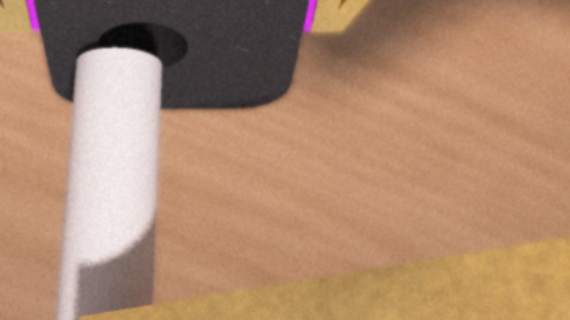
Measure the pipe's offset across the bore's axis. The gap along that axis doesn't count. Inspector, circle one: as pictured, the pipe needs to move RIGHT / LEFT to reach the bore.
Right
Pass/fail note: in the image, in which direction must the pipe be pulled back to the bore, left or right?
Right
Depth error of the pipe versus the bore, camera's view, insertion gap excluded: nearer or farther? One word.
farther
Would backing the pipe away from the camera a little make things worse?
Yes
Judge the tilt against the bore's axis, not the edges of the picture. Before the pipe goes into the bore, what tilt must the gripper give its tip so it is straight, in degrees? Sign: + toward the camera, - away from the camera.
-10°
